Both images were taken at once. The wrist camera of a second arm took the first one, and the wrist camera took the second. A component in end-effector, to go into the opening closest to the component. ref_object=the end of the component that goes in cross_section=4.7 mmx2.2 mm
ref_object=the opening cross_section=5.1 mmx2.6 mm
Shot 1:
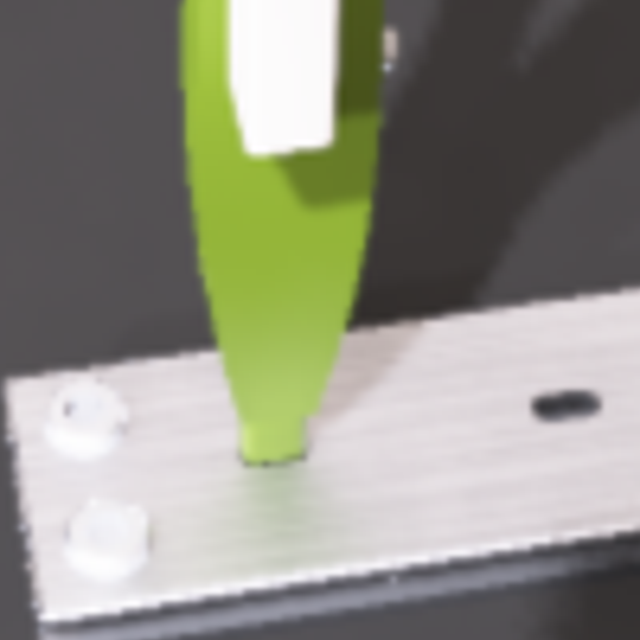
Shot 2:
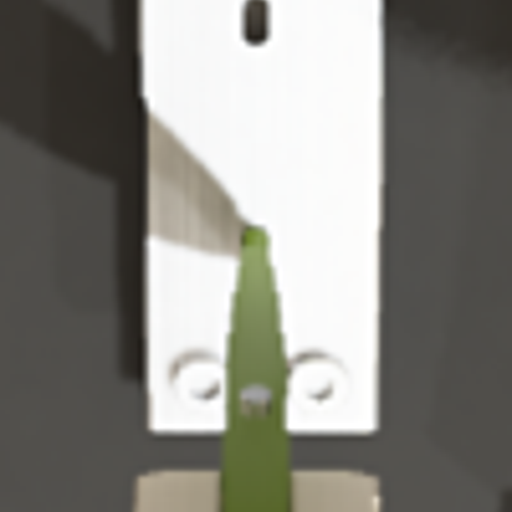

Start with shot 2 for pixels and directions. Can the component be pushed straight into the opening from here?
Yes. It's lined up and straight, so push it straight in.
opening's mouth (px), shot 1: (274, 449)
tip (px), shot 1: (274, 448)
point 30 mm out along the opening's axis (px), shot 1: (279, 170)
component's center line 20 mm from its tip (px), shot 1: (277, 271)
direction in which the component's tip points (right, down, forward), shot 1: [-0.01, 0.60, 0.80]
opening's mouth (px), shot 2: (256, 250)
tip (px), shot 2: (256, 250)
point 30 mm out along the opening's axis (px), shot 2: (256, 413)
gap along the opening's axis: 0.2 mm
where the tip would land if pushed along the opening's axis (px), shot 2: (256, 250)
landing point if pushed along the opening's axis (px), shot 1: (274, 449)
